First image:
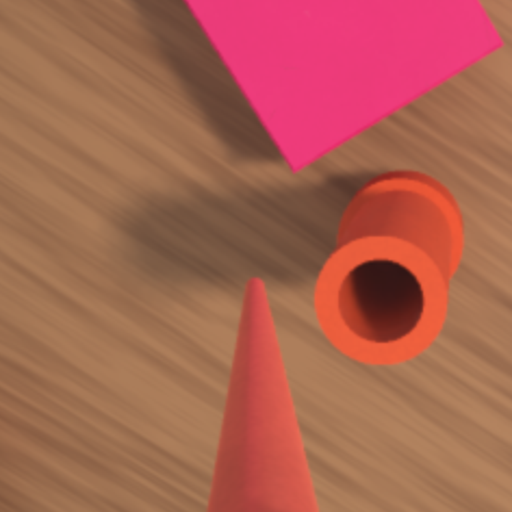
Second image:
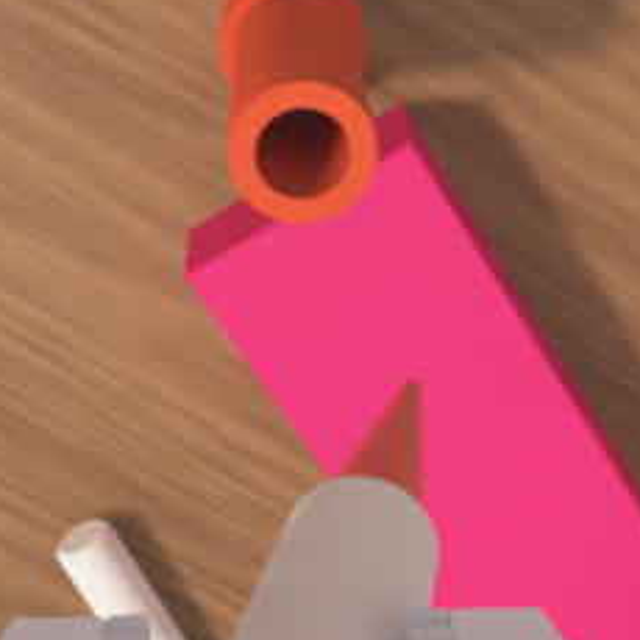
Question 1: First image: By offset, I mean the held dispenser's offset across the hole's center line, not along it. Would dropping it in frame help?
Yes

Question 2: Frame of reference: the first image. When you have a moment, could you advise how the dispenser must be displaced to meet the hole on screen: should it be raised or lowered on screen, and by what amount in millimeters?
Lowered, 11.4 mm

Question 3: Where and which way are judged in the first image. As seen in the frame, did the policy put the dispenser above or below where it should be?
Above

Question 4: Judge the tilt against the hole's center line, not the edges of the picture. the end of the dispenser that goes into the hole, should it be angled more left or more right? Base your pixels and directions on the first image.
right

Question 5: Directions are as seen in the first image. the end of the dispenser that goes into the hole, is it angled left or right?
left

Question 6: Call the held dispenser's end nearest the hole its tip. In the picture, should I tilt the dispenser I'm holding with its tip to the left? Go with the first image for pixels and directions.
No

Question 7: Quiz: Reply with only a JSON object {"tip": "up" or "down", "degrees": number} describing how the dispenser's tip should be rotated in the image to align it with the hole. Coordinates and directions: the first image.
{"tip": "down", "degrees": 13.7}

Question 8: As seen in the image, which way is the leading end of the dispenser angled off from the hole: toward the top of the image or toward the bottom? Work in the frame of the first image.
top

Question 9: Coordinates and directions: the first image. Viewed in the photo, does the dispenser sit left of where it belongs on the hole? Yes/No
Yes

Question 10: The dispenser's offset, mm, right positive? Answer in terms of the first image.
-10.1 mm
